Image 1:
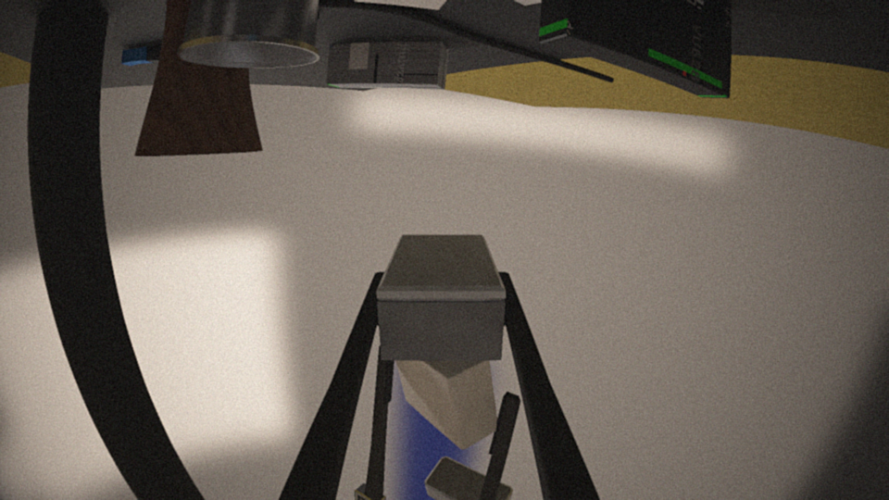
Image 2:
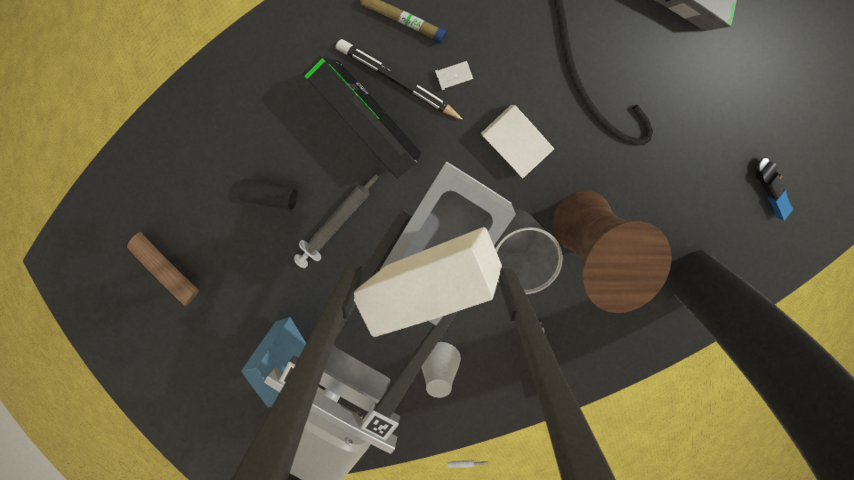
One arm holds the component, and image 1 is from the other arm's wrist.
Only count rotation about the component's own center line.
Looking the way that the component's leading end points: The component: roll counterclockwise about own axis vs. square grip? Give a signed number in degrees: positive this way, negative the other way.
25

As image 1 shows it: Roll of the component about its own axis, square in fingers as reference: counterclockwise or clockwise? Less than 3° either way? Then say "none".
clockwise

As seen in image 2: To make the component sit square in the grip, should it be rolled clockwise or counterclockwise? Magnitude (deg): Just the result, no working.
25° clockwise

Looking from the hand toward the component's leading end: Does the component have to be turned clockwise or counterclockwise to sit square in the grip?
clockwise
